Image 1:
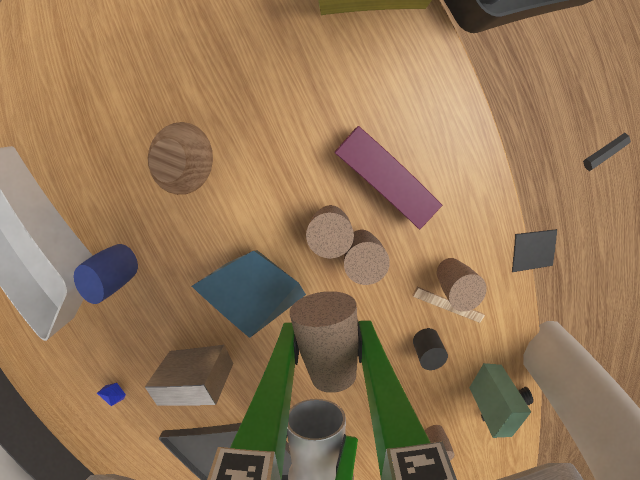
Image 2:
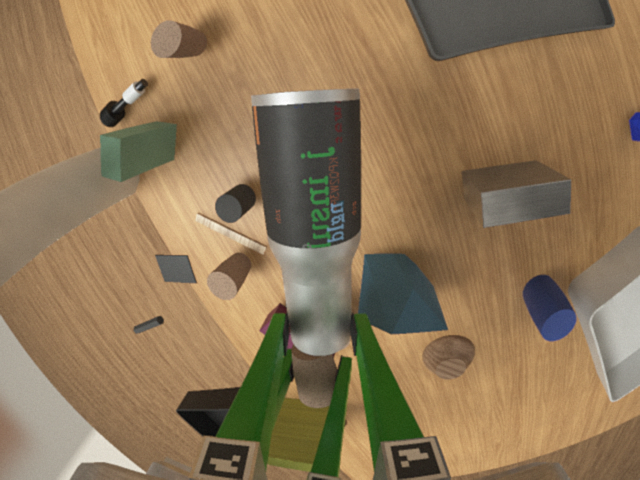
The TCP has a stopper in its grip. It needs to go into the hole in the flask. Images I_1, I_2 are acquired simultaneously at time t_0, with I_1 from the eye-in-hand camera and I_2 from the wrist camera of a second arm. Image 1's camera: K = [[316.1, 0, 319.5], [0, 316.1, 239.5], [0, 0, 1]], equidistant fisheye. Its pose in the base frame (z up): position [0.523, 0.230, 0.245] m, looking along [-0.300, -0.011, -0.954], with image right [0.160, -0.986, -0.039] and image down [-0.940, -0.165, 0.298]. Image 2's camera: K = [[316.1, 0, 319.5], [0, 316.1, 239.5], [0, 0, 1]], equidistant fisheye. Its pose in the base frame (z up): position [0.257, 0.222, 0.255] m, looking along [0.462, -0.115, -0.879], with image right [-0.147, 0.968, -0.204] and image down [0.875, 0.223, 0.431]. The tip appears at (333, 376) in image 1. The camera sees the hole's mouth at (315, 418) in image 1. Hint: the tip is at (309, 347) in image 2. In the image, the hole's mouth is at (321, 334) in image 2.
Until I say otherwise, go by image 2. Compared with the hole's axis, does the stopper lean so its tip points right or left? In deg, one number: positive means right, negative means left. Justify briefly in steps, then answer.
Tip at (309, 347)
30 mm back along its center line: (316, 378)
If it were straight, that would be at (313, 375)
The difference has a component of 3.6 px right
At about 1.43 px/mm, that's 3.6 / 1.43 = 2.5 mm
Its rear end leans asin(2.5 / 30) = 5° that way, so its tip points left
So: -5
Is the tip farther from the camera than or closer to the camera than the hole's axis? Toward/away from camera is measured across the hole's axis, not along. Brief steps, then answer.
Image 2: tip at (309, 347), hole at (321, 334)
Image 1: tip at (333, 376), hole at (315, 418)
Let g be the gap along the axis, d the offset away from image 2's camera, and s the offset to the right in image 2
s ≈ -7.3 mm
In image 2 it looks 8.2 mm out along the axis: 0.71 g - 0.7 d - 0.02 s = 8.2
In image 1 it looks 22.1 mm out along the axis: 0.68 g + 0.69 d + 0.27 s = 22.1
Solving: g = 23.2 mm, d = 12.0 mm
So: farther
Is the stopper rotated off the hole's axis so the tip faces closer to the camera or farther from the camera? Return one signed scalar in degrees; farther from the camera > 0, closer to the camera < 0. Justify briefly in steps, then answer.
Tip at (309, 347)
30 mm back along its center line: (316, 378)
If it were straight, that would be at (313, 375)
The difference has a component of 2.9 px closer to the camera
At about 1.1 px/mm, that's 2.9 / 1.1 = 2.6 mm
Its rear end leans asin(2.6 / 30) = 5° that way, so its tip points farther from the camera
So: 5
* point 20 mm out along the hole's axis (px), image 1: (313, 393)
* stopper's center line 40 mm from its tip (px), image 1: (324, 316)
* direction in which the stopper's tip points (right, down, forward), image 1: [0.14, 0.94, 0.31]
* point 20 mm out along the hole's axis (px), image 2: (322, 357)
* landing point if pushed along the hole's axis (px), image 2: (307, 320)
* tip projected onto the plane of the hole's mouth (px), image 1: (334, 406)
